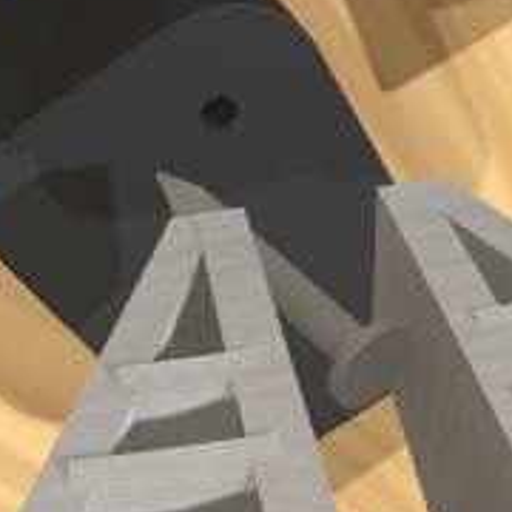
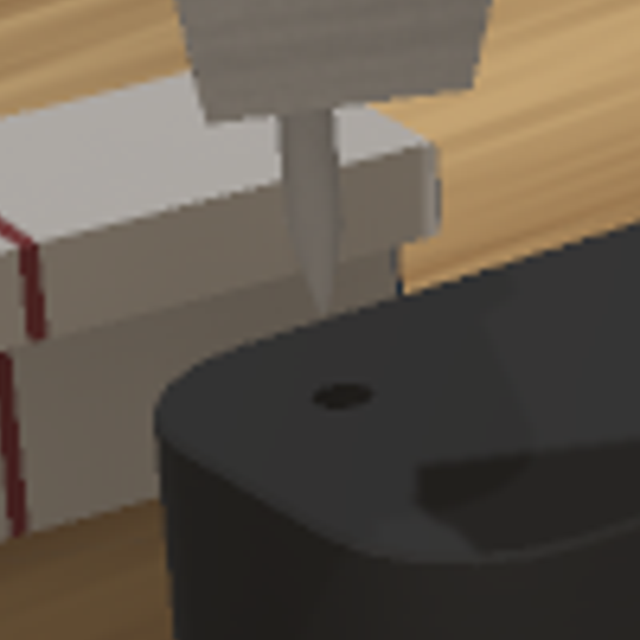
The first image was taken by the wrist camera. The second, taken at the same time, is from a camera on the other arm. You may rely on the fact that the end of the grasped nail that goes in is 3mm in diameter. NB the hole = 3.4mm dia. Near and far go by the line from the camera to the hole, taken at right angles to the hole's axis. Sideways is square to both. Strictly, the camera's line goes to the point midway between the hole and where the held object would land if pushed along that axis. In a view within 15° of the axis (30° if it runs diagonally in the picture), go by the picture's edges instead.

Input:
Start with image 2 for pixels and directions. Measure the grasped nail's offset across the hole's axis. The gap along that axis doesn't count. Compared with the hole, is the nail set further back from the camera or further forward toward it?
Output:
Further forward
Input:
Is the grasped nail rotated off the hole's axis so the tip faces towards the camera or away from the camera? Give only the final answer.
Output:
Towards
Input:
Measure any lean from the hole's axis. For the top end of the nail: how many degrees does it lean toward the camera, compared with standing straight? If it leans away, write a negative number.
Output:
-16°
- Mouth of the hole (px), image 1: [218, 112]
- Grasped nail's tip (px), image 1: [158, 174]
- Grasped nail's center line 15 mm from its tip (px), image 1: [273, 277]
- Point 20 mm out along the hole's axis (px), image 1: [307, 253]
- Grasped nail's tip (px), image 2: [323, 312]
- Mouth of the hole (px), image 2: [342, 396]
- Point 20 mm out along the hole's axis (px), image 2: [315, 52]
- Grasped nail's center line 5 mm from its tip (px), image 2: [314, 218]
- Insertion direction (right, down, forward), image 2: [0.09, 0.91, 0.40]
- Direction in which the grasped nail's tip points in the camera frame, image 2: [0.10, 0.99, 0.13]
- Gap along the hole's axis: 8.3 mm
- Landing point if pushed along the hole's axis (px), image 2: [334, 456]
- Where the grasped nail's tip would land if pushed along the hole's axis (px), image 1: [131, 119]
